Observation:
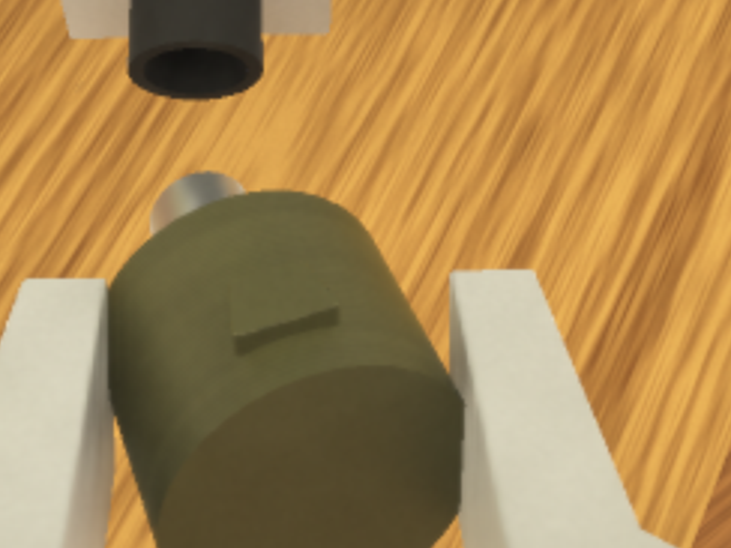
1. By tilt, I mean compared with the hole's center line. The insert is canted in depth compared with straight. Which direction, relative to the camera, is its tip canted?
Away from the camera

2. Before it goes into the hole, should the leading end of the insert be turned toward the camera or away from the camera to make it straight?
toward

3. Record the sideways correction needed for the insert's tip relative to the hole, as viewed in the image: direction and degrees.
Right, 16°
